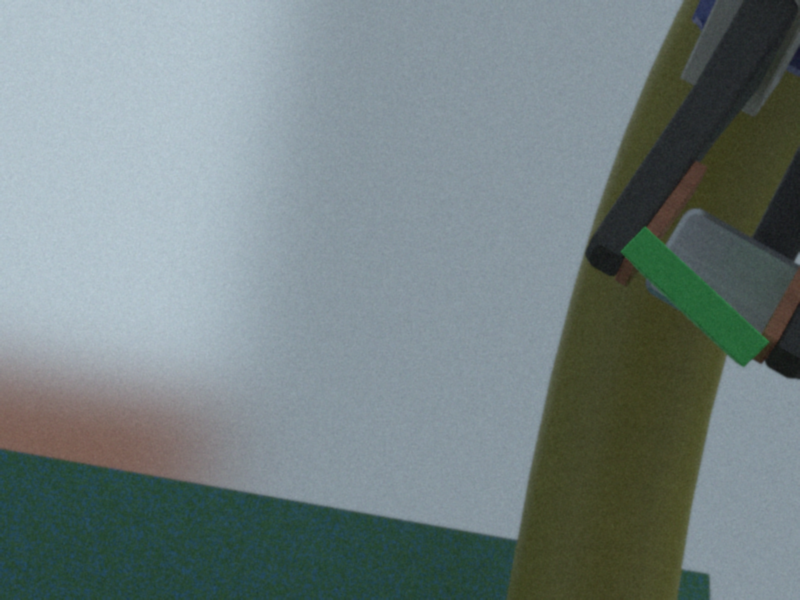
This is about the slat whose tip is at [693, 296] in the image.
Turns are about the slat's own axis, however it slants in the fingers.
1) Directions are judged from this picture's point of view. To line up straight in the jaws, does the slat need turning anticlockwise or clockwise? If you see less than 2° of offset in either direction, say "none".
Anticlockwise
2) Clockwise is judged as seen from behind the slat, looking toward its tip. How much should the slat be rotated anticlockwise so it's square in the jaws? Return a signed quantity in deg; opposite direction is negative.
-14
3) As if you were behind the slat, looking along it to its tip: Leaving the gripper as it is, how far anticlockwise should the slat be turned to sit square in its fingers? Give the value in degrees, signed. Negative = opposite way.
-14
